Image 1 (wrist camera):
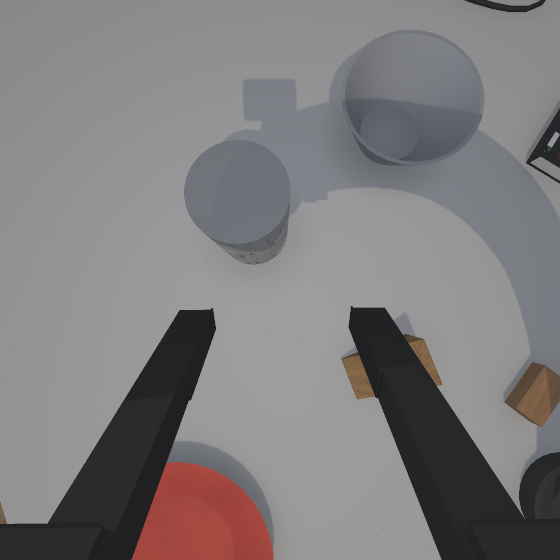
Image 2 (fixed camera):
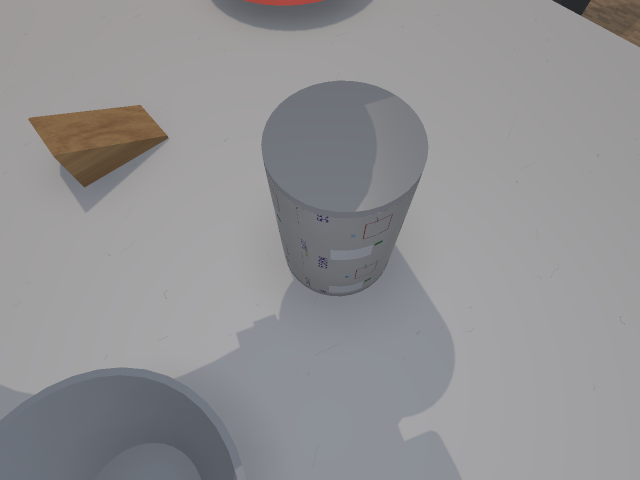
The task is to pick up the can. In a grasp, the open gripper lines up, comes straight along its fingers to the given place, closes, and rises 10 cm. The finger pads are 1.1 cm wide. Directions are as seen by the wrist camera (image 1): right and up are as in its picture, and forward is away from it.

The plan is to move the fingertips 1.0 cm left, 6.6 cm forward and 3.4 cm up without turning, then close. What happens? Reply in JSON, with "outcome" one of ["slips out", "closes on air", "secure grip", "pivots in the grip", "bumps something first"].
{"outcome": "closes on air"}

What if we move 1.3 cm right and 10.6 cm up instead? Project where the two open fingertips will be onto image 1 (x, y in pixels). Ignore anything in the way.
(245, 67) and (380, 65)

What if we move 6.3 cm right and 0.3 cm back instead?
(365, 319) and (503, 317)

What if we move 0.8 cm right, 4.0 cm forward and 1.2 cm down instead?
(245, 330) and (345, 328)

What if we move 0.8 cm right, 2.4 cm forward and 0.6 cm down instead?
(241, 323) and (353, 321)

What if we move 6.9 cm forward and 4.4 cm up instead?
(239, 239) and (323, 238)

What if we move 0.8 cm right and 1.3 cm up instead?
(233, 287) and (367, 285)

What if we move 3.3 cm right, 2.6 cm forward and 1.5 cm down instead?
(289, 339) and (400, 338)
